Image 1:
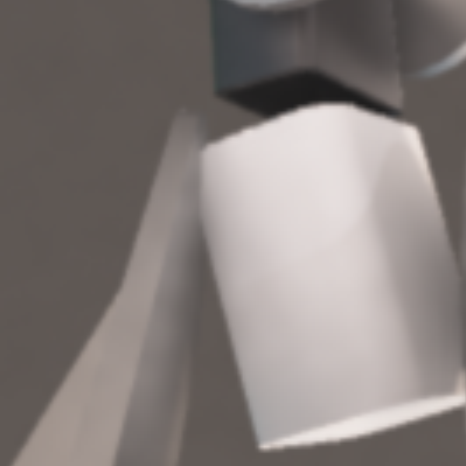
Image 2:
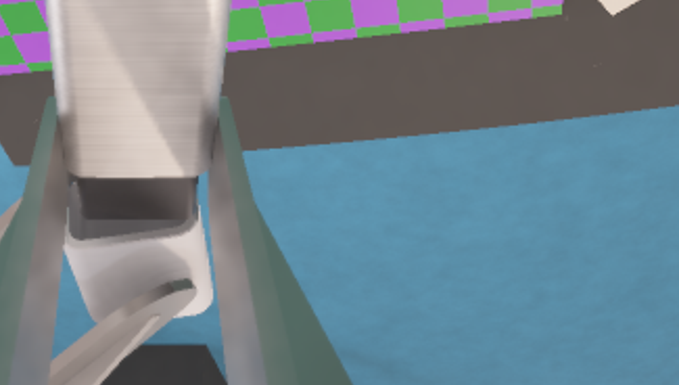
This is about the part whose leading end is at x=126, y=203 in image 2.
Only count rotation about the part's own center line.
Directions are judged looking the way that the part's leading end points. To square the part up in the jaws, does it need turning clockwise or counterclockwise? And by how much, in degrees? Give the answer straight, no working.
26° clockwise
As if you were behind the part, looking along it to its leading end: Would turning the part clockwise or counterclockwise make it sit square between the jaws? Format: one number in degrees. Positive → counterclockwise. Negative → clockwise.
-26
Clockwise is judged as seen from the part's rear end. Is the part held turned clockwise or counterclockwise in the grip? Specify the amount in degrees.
26° counterclockwise
